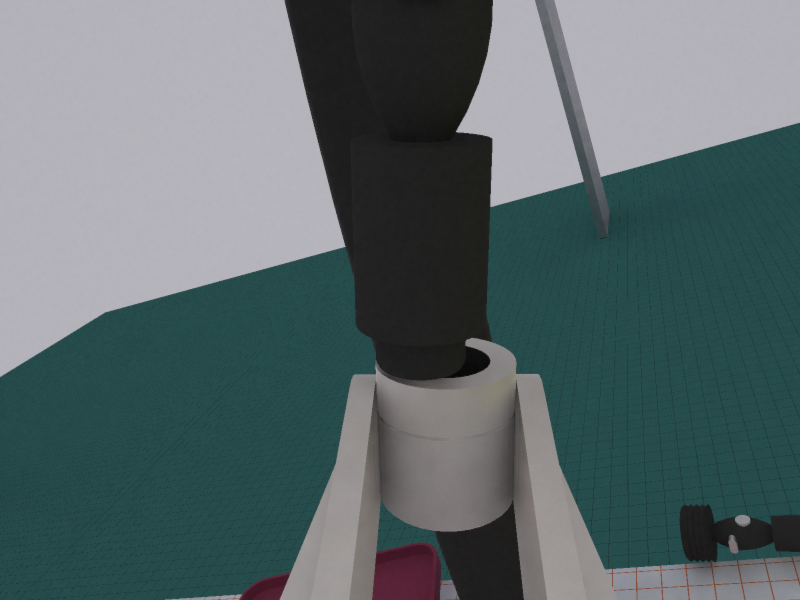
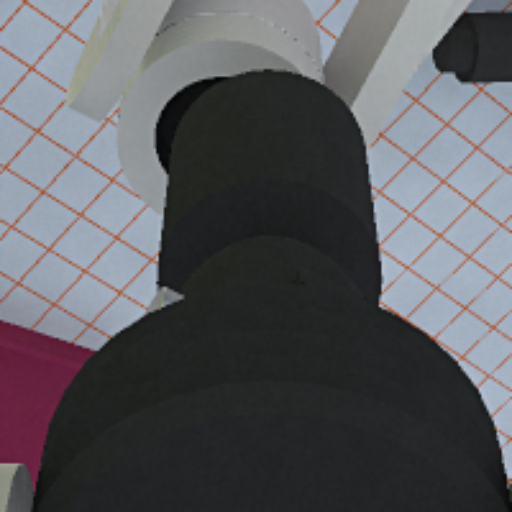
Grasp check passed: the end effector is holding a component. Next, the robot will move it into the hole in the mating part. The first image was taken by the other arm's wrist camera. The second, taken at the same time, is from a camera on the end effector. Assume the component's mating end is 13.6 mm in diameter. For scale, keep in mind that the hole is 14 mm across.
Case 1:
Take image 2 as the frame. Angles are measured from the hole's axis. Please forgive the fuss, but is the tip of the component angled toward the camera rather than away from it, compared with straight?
No
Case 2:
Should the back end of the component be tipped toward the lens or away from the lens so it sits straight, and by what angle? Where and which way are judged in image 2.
Away from the lens, 2°
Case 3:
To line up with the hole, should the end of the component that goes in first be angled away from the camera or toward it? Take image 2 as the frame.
toward
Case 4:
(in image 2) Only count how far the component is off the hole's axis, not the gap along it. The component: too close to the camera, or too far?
Too close
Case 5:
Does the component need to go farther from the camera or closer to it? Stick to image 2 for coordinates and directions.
Farther from the camera, by 0.8 mm.
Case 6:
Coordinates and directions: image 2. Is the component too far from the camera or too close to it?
Too close to the camera, by 0.8 mm.
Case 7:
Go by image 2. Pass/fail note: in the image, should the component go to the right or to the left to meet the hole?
To the left
